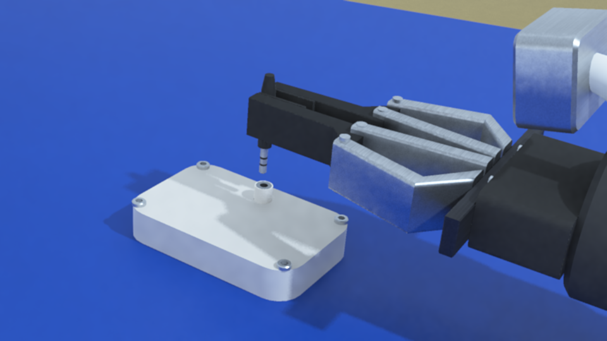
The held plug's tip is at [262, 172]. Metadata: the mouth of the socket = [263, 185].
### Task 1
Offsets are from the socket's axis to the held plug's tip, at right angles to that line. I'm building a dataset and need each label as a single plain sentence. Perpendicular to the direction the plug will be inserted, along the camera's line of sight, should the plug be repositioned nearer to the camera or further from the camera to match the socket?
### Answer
It should be repositioned further from the camera.

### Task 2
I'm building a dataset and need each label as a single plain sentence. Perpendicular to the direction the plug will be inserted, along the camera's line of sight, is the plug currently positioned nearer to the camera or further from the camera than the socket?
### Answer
It is positioned nearer to the camera.

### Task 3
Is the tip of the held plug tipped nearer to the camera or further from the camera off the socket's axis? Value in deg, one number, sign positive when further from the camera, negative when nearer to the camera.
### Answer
0

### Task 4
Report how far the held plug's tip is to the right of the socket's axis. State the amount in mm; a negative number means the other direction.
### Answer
-1.0

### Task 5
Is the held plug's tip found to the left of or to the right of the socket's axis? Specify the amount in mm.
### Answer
1.0 mm left

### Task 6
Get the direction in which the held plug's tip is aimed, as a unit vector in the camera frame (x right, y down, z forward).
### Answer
[-0.08, 0.88, 0.47]

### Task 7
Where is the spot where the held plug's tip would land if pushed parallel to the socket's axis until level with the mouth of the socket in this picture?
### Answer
[261, 186]

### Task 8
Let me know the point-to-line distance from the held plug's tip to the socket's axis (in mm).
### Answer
1.8
